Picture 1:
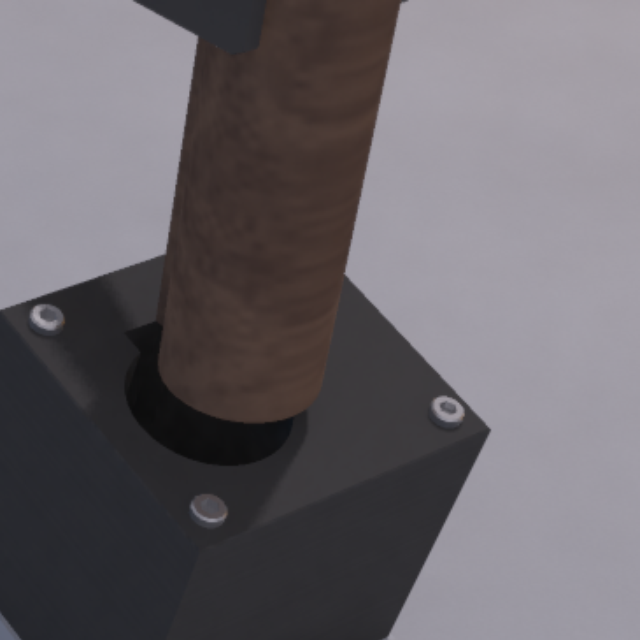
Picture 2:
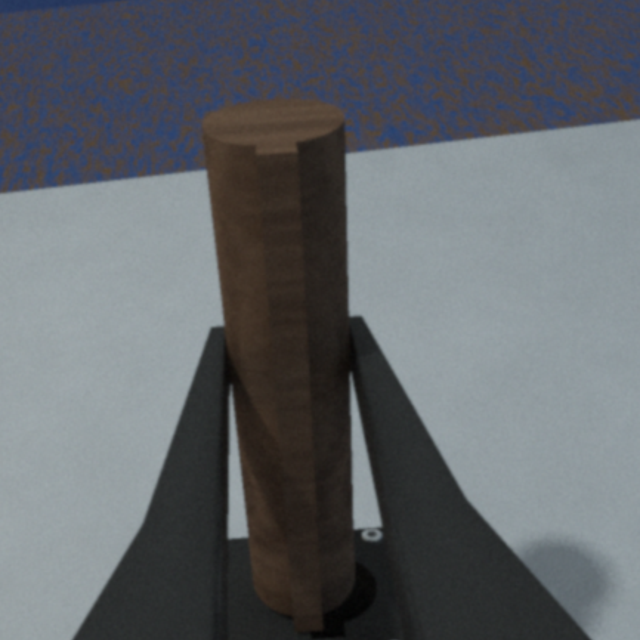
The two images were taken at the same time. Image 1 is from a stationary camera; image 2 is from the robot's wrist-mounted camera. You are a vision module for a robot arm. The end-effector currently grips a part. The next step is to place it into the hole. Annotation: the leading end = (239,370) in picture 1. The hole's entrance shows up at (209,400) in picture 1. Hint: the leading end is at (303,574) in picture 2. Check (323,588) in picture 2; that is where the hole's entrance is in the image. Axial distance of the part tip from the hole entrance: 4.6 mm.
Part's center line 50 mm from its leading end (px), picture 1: (290,87)
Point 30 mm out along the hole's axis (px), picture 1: (261,259)
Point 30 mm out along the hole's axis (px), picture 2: (315,485)
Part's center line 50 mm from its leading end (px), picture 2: (293,416)
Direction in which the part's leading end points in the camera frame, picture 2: [0.06, 0.85, 0.52]
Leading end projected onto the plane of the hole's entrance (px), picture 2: (305,589)
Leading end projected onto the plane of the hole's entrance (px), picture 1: (232,391)
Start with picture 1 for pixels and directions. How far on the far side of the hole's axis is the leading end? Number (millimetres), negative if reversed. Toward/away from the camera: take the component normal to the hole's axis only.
3.7
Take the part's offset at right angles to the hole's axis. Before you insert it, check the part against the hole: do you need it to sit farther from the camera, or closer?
Closer
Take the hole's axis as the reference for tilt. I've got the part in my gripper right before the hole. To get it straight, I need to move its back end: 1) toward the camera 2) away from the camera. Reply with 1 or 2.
1
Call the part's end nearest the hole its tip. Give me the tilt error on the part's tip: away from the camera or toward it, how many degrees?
Toward the camera, 5.8°
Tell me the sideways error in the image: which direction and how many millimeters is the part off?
Right, 2.8 mm
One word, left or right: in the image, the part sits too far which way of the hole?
right
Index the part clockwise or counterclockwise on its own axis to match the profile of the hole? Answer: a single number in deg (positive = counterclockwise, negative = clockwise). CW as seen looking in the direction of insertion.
-0.7
